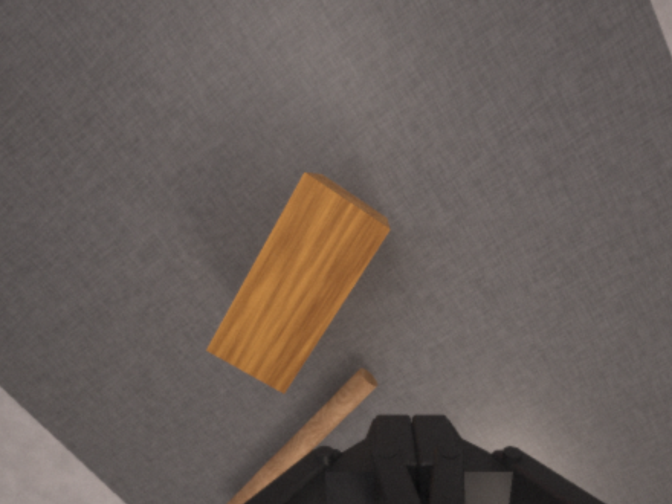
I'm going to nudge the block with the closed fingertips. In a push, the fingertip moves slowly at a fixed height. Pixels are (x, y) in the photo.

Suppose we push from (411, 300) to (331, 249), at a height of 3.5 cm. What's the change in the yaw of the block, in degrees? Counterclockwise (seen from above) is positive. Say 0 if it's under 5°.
41
